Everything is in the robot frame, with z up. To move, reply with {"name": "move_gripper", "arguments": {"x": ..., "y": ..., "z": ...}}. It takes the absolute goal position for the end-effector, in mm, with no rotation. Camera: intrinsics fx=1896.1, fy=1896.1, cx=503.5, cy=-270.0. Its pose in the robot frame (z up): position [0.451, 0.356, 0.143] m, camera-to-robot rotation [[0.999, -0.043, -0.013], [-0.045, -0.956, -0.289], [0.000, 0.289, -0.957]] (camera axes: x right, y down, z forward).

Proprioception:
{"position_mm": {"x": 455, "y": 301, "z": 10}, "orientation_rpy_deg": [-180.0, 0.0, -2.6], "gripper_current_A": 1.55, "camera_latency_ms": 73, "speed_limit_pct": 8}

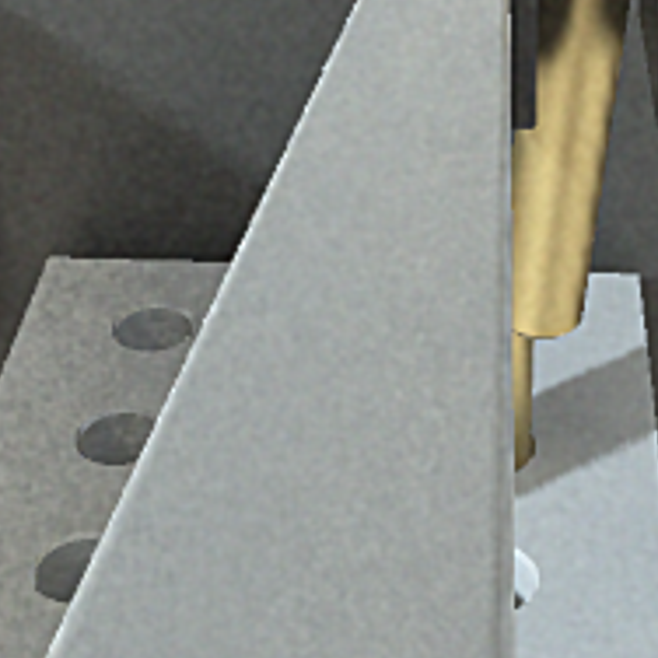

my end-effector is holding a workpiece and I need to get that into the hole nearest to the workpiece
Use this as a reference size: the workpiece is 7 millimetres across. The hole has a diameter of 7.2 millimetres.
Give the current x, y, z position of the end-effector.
{"x": 455, "y": 301, "z": 10}

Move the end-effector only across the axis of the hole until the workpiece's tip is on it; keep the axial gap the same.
{"name": "move_gripper", "arguments": {"x": 452, "y": 301, "z": 11}}

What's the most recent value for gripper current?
1.55 A
